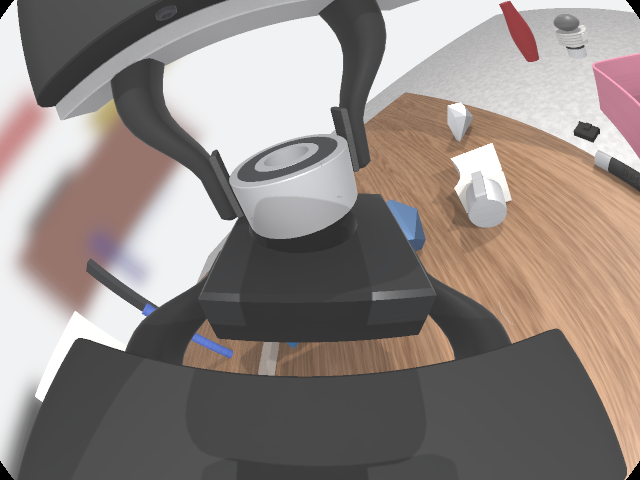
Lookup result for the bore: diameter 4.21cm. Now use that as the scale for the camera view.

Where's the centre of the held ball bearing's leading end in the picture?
x=301, y=201

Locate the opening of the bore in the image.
x=302, y=220

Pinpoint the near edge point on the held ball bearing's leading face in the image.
x=304, y=235

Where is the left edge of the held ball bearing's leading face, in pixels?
x=250, y=216

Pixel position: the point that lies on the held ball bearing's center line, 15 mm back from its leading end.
x=289, y=165

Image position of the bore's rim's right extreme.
x=355, y=218

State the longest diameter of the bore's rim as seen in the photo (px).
108 px

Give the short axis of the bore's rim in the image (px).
54 px

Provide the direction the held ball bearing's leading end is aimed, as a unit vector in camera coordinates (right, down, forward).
[0.25, 0.74, 0.62]

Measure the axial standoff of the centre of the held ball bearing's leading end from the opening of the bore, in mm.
8.1 mm

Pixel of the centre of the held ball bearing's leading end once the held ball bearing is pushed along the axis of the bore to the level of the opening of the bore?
x=302, y=220

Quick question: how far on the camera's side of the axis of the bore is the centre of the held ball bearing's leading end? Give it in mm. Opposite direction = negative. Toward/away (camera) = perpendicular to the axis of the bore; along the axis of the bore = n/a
-0.1

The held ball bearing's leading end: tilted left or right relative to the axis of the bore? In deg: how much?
right, 14°

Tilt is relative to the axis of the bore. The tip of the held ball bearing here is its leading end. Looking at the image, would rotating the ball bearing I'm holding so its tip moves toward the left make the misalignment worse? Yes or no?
No

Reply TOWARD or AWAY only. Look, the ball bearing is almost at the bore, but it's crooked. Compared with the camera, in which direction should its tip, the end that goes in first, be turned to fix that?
TOWARD

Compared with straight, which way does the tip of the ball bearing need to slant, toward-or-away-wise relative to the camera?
Toward the camera
